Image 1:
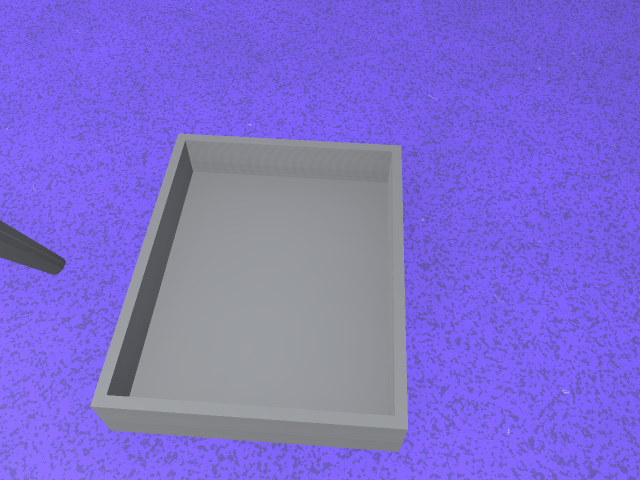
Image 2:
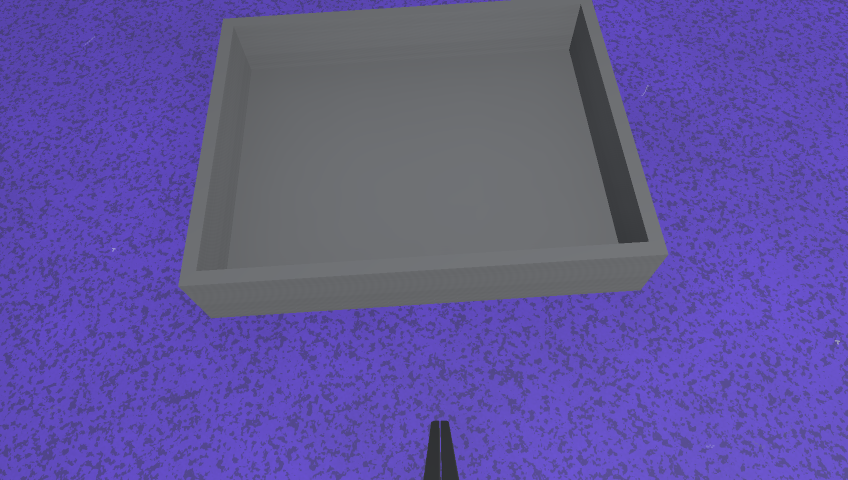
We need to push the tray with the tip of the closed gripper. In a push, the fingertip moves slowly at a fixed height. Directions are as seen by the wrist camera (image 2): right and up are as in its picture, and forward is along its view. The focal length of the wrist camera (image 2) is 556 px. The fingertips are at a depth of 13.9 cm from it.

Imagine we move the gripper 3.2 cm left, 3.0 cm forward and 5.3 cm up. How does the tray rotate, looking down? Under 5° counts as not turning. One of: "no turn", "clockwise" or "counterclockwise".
clockwise

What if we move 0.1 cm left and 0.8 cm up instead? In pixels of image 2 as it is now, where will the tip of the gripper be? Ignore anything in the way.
[435, 397]
